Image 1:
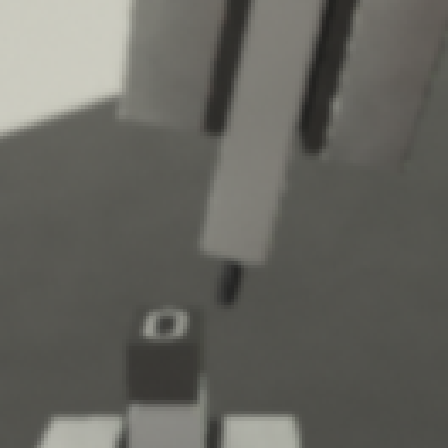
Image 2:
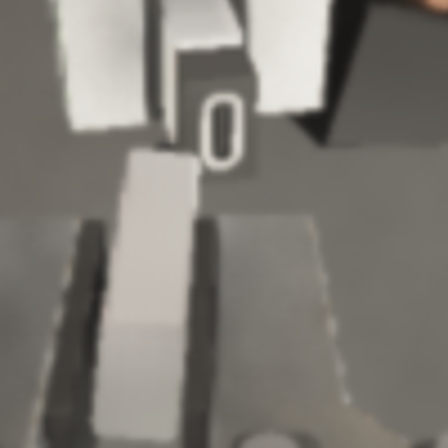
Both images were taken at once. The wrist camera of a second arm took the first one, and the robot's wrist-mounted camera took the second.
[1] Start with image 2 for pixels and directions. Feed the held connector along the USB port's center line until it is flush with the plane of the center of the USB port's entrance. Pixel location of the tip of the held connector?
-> (158, 158)
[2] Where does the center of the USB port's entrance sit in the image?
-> (222, 131)
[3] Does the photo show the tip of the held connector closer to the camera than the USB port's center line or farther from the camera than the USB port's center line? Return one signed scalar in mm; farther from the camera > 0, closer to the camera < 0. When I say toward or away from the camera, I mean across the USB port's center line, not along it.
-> 1
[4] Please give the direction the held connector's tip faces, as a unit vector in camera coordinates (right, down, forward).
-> [-0.01, -0.37, 0.93]
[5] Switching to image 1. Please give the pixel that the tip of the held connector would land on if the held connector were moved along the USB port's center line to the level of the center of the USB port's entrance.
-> (227, 316)
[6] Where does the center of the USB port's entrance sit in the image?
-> (165, 324)
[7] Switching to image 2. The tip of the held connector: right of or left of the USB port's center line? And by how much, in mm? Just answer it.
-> 8 mm left
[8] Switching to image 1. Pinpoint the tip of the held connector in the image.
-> (227, 294)
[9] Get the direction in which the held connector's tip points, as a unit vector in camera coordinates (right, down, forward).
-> [-0.21, 0.91, 0.35]
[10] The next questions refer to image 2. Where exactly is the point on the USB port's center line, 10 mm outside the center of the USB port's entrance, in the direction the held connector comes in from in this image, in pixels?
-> (239, 177)
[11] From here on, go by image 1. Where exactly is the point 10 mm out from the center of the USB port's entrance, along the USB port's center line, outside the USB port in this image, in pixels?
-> (163, 247)
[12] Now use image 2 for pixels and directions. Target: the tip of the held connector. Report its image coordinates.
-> (162, 171)
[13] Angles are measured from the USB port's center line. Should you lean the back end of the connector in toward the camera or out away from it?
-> away
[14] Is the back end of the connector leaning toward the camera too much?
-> Yes
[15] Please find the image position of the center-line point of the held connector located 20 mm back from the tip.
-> (152, 261)
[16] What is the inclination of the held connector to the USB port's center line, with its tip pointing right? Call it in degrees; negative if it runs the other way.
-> 10
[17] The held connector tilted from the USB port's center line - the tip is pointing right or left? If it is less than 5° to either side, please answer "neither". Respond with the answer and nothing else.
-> right
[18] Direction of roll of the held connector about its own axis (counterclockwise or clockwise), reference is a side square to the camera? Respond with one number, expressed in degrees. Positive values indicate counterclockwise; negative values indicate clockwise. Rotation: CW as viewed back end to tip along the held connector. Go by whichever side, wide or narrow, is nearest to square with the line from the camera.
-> 1
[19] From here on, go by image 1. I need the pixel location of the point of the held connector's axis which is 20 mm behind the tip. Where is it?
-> (258, 145)
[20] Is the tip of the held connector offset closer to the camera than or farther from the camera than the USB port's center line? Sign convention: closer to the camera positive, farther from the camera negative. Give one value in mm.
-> -3
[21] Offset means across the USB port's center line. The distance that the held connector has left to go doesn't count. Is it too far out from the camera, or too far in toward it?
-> Too far out from the camera, 3 mm.
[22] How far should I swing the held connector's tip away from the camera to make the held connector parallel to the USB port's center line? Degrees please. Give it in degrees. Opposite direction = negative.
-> -6
